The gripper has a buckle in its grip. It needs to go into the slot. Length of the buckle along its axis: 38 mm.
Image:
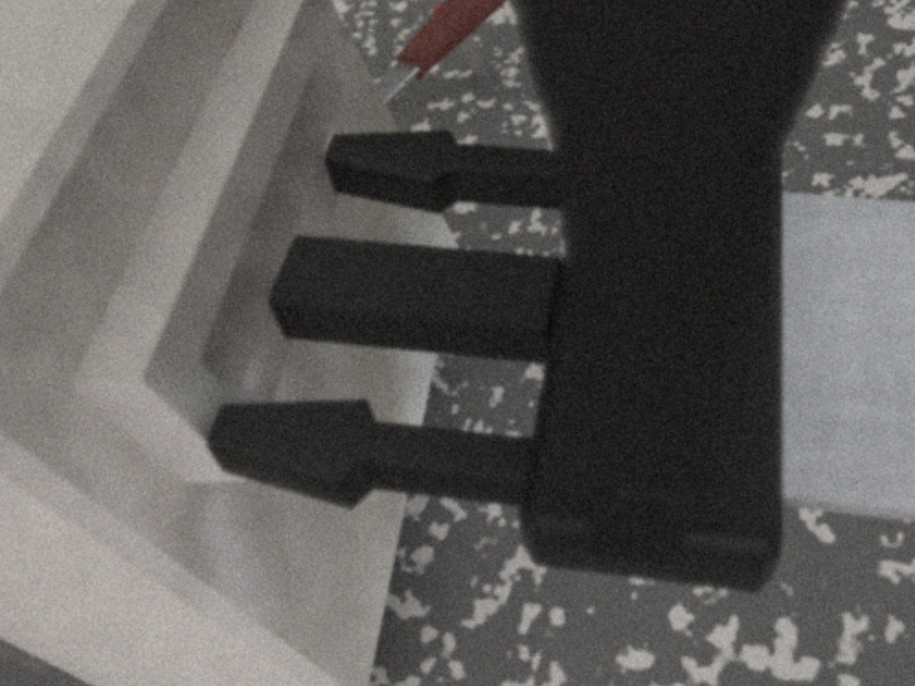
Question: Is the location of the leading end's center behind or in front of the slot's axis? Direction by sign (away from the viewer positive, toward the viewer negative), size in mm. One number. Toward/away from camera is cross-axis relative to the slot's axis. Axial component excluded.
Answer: -3.6
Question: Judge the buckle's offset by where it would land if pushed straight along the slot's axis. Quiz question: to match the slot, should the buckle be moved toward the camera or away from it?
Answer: Away from it
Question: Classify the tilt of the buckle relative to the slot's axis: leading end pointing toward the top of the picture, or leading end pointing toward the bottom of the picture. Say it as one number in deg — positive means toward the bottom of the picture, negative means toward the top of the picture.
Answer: -11
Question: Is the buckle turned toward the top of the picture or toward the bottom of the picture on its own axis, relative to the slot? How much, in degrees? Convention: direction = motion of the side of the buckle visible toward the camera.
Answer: 0°
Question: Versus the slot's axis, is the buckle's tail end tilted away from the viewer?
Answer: Yes
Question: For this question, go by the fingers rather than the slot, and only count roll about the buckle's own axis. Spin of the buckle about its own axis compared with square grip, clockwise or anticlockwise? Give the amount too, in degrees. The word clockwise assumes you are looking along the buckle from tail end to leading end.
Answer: 30° anticlockwise
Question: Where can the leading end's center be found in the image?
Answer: (285, 285)
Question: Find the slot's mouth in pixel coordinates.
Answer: (283, 202)
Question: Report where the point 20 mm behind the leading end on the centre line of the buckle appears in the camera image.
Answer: (536, 308)
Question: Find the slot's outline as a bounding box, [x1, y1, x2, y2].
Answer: [198, 43, 345, 400]
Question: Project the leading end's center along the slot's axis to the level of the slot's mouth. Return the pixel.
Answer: (270, 287)
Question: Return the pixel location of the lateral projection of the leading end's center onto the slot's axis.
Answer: (298, 200)
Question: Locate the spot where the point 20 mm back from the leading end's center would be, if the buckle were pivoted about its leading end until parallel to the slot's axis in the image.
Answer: (528, 262)
